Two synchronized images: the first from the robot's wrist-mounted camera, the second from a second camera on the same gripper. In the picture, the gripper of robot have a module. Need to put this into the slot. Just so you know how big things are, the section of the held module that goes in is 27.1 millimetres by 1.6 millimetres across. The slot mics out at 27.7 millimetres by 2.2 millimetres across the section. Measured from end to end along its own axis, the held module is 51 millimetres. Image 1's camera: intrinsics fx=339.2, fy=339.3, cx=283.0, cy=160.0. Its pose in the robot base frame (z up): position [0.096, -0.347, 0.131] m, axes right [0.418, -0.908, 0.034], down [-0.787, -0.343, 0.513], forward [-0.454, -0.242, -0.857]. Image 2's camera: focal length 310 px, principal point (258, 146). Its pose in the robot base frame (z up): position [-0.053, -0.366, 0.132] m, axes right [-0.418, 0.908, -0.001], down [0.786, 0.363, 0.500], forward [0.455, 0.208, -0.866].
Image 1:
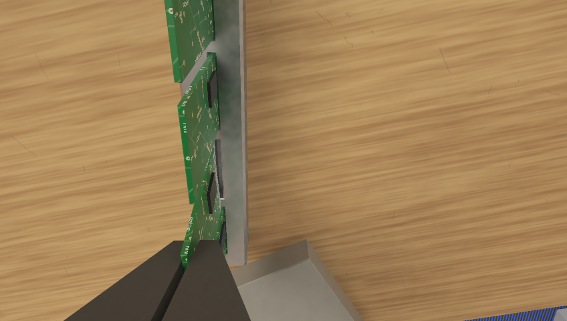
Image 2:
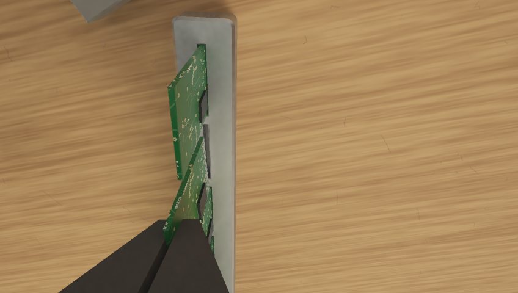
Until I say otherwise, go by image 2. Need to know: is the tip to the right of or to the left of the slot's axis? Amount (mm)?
0.6 mm right
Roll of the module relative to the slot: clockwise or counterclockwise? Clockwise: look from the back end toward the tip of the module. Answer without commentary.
Counterclockwise
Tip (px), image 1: (215, 178)
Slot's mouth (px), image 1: (219, 171)
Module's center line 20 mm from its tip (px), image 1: (208, 212)
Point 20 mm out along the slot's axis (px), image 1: (211, 201)
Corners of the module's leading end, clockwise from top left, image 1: (209, 147), (214, 147), (221, 206), (217, 206)
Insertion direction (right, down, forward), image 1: [-0.03, -0.51, 0.86]
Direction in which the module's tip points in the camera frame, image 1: [-0.05, -0.52, 0.85]
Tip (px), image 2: (205, 164)
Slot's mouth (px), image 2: (206, 153)
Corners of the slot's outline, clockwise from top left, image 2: (202, 124), (208, 125), (210, 179), (205, 179)
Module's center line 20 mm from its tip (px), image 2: (195, 194)
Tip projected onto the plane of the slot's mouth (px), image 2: (207, 155)
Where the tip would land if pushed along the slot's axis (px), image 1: (218, 168)
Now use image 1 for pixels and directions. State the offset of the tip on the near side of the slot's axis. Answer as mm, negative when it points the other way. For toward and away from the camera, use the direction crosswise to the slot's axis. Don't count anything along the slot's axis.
1.1
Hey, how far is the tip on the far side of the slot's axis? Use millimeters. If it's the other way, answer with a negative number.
-1.1
